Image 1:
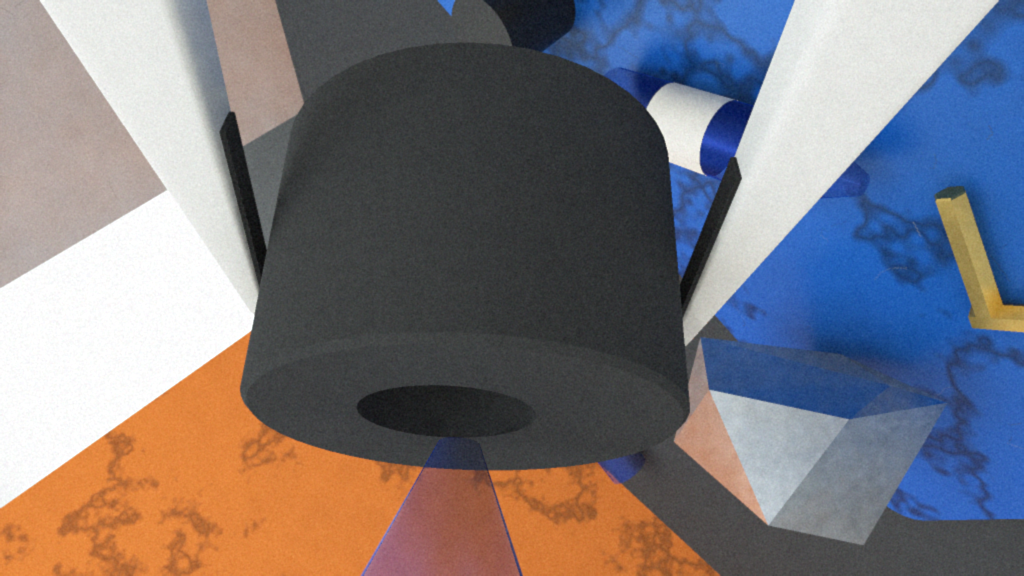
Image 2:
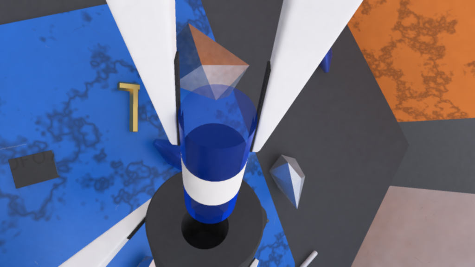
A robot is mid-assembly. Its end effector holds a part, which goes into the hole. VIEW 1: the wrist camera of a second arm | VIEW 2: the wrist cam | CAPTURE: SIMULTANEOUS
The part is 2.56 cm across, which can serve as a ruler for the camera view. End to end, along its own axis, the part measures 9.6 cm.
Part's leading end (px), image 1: (459, 443)
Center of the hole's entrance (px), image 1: (446, 414)
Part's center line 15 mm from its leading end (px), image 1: (448, 545)
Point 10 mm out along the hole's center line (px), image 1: (442, 482)
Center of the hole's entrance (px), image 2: (205, 225)
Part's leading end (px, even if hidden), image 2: (208, 214)
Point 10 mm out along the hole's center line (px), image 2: (205, 218)
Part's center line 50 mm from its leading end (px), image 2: (212, 175)
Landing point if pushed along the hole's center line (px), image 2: (208, 216)
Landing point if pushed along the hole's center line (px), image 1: (460, 425)

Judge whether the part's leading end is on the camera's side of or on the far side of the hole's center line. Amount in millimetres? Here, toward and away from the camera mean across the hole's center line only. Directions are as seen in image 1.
Far side, 5.5 mm

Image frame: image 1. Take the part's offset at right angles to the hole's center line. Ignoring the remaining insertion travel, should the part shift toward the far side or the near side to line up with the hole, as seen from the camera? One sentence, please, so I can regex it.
It should shift toward the near side.

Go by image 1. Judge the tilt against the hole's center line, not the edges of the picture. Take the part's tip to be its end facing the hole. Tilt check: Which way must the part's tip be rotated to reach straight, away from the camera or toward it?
The tip must be rotated 4° toward the camera.

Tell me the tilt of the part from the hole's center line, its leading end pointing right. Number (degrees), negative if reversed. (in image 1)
3

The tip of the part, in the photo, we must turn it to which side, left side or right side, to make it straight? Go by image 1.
left

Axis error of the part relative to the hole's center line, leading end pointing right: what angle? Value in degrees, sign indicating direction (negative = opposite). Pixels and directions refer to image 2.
0
